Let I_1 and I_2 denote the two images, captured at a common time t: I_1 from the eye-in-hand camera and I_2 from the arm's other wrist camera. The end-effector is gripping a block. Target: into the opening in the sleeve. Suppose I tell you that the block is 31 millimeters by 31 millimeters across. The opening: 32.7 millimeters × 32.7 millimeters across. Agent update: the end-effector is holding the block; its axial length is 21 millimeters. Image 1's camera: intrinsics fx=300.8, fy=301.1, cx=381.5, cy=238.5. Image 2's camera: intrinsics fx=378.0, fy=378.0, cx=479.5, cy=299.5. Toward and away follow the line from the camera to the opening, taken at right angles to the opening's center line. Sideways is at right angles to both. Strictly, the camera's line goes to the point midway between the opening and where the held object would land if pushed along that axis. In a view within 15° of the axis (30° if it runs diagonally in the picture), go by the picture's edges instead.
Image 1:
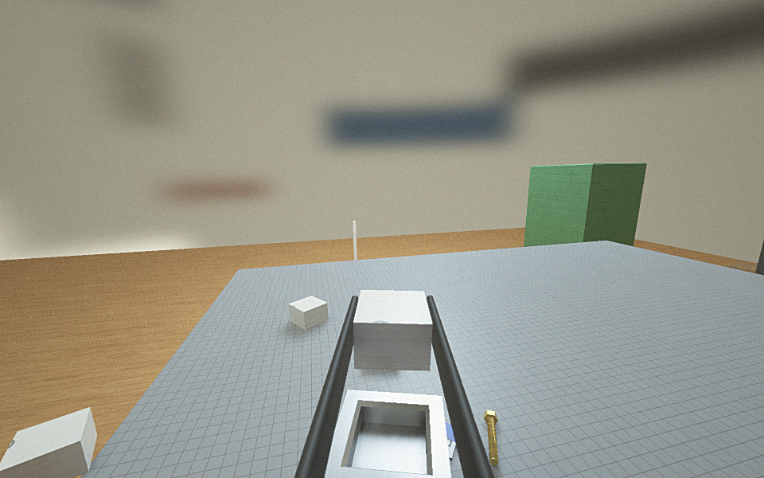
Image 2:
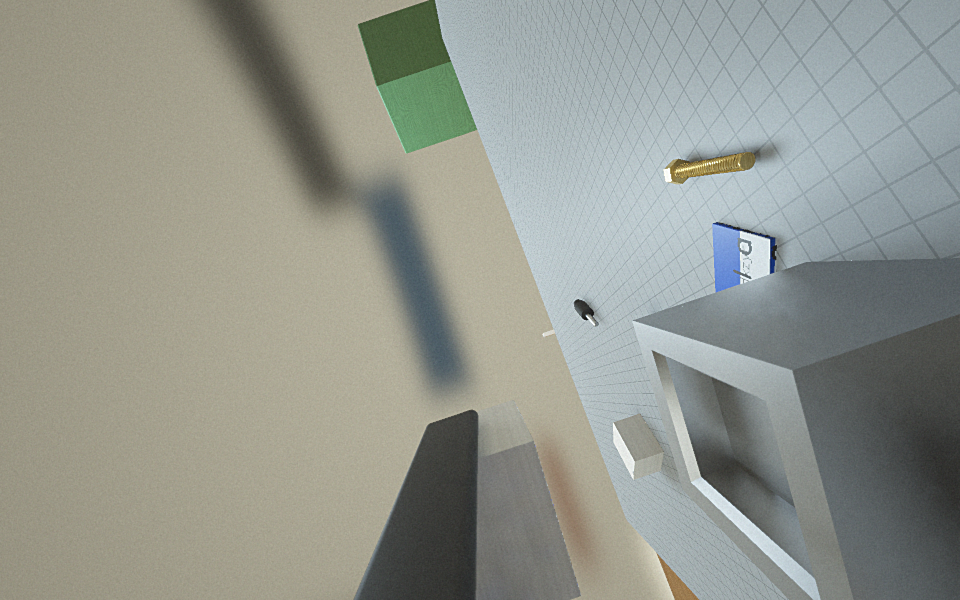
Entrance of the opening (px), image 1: (389, 432)
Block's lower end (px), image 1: (391, 347)
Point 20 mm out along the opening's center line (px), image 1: (389, 393)
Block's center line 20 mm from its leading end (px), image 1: (392, 307)
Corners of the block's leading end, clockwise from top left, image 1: (361, 328), (422, 330), (429, 371), (354, 369)
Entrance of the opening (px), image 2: (718, 451)
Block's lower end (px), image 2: (541, 480)
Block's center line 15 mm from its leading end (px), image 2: (479, 500)
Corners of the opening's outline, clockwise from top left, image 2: (657, 359), (758, 407), (809, 587), (693, 479)
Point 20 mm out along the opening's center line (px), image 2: (627, 482)
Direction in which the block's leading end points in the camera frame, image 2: [0.96, -0.29, 0.04]
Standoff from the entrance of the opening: 36.6 mm
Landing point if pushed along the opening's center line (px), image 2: (691, 430)
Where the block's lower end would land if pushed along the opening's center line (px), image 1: (392, 415)

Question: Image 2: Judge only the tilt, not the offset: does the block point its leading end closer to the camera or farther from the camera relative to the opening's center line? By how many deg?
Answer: Farther, 3°

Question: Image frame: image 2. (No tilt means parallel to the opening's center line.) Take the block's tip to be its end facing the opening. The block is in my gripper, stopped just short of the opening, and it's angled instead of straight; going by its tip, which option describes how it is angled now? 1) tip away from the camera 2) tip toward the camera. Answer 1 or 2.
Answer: 1

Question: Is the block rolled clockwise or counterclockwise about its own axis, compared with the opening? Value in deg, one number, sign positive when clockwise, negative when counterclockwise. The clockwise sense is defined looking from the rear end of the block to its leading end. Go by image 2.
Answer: -5

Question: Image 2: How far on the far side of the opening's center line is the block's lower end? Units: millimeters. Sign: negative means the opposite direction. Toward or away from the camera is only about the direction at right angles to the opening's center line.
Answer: 7.8

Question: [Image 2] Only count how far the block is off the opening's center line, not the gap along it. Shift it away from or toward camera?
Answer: Toward
